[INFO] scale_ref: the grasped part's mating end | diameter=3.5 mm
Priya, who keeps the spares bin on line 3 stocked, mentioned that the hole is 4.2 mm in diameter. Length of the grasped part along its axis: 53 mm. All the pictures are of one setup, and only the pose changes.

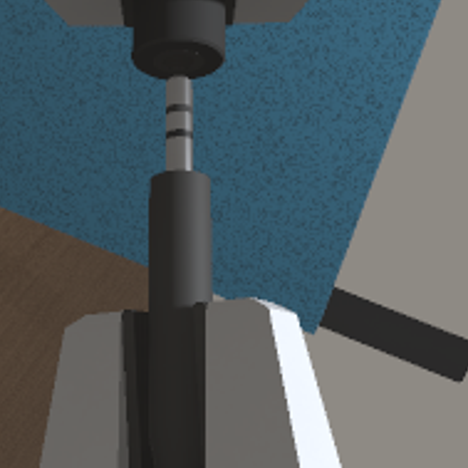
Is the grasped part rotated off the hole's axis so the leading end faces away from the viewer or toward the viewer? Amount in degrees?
0°

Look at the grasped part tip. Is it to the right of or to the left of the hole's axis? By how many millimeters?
0.0 mm

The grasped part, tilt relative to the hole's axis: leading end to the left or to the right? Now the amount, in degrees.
0°

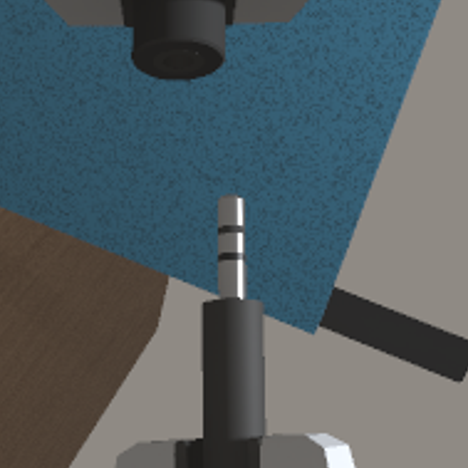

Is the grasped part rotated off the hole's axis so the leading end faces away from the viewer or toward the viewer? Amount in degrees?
toward, 4°

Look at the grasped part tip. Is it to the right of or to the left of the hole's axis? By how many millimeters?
right, 6.5 mm

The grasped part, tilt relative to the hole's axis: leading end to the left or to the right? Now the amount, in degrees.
0°
